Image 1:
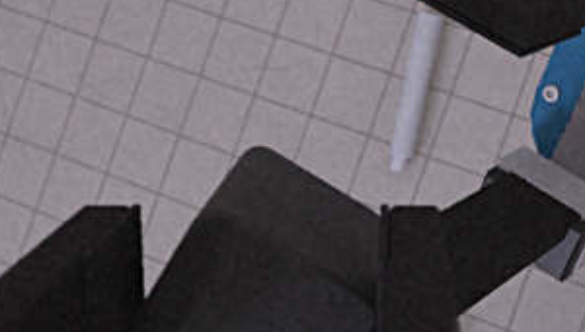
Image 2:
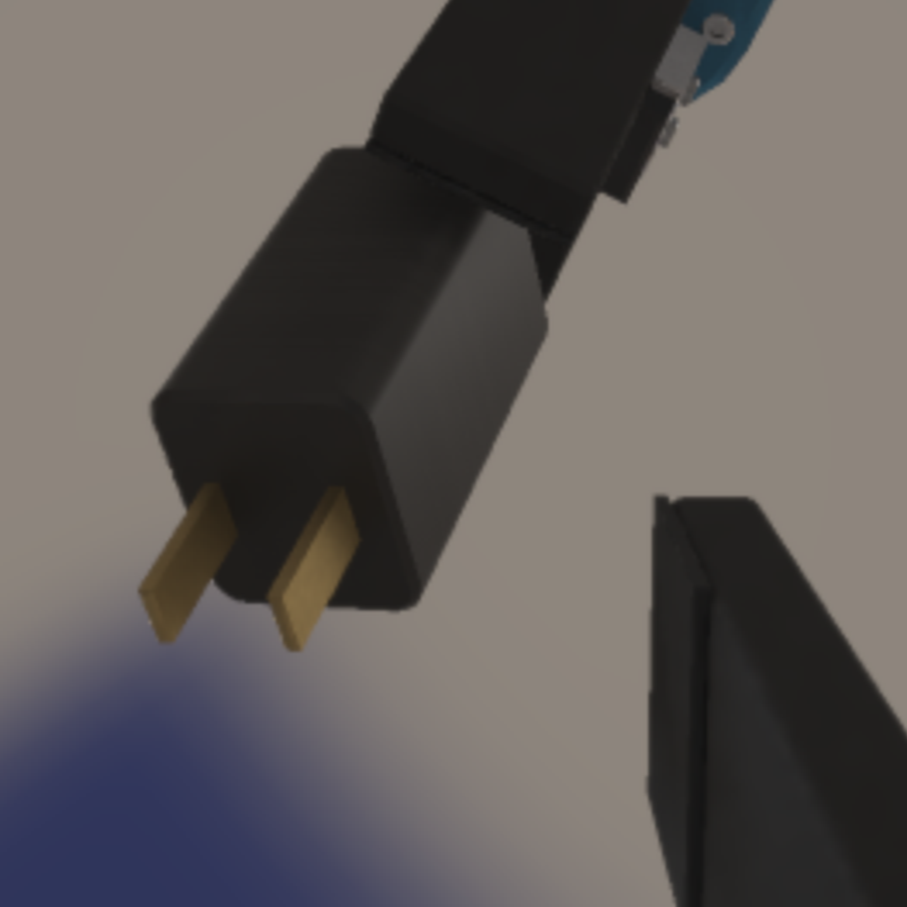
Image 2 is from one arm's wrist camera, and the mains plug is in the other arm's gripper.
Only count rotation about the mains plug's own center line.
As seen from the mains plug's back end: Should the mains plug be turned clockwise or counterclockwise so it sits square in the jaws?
counterclockwise
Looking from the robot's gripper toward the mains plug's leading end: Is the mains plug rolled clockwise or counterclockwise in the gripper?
clockwise
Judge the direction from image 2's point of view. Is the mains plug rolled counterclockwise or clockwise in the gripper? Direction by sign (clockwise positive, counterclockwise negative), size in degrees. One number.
-32
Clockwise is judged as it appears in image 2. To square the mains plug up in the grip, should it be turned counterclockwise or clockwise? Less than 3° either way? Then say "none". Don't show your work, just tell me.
clockwise
